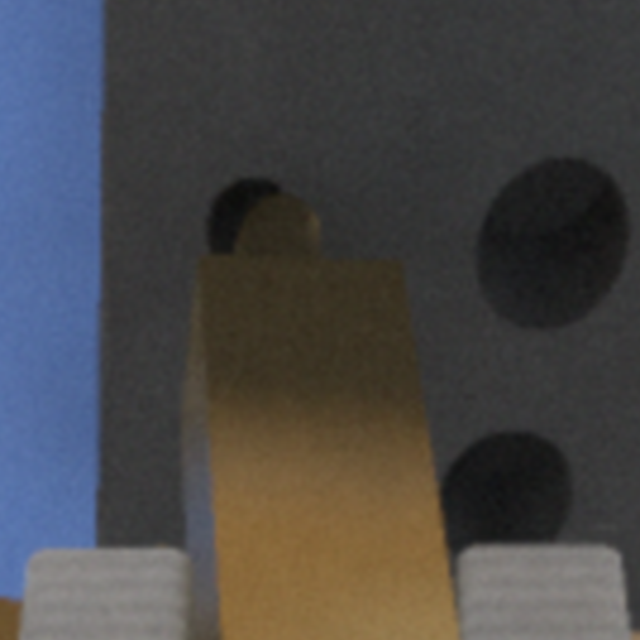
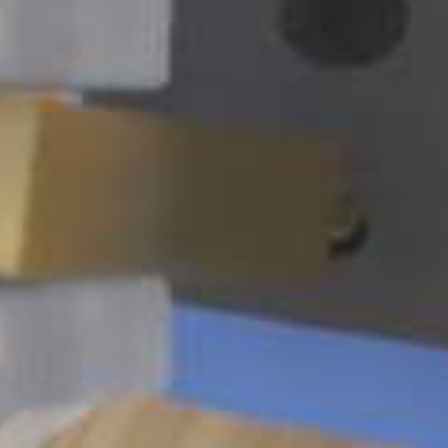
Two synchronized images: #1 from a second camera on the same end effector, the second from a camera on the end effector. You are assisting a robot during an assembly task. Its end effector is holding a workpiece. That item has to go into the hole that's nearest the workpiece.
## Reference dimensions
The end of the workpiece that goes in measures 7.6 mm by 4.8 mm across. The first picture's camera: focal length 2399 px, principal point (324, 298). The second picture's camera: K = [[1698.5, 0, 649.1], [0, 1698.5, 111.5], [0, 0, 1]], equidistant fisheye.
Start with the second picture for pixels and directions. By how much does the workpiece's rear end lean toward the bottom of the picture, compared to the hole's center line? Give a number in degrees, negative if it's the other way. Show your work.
Leading end at (329, 208)
30 mm back along its center line: (76, 185)
If it were straight, that would be at (73, 219)
The difference has a component of 33.3 px toward the top of the picture
At about 14.64 px/mm, that's 33.3 / 14.64 = 2.3 mm
Its rear end leans asin(2.3 / 30) = 4° that way, so its leading end points toward the bottom of the picture
So: -4
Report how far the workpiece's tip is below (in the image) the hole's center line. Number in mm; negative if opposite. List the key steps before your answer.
Leading end at (329, 208), hole at (327, 226)
Gap along the axis ≈ 0.3 mm
Pushed straight in, it lands at (331, 208)
Its miss has a component of 17.6 px toward the top of the picture
Scale that way ≈ 12.07 px/mm
Offset = 17.6 / 12.07 = 1.5 mm
So: -1.5
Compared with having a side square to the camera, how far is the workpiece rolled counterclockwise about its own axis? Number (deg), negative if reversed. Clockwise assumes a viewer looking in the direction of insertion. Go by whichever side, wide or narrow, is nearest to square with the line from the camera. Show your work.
Across its leading end, its midline runs from (325, 237) to (333, 180)
Square to the camera, that would run from (327, 237) to (331, 180)
So it's rolled about 4° clockwise
So: -4
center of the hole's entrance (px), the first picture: (252, 231)
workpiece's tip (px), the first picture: (278, 240)
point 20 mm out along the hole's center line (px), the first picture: (245, 492)
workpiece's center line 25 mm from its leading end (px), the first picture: (311, 579)
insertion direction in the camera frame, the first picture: [0.00, -0.69, 0.72]
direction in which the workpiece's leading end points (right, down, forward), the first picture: [-0.08, -0.69, 0.72]
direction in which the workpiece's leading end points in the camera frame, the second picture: [0.42, 0.10, 0.90]
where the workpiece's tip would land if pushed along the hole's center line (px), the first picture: (278, 236)
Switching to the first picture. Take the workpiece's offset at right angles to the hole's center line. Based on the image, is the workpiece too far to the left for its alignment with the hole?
No
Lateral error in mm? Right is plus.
1.5 mm
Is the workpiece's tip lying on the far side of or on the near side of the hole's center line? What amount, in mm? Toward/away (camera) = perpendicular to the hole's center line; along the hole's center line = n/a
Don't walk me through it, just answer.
far side, 0.4 mm
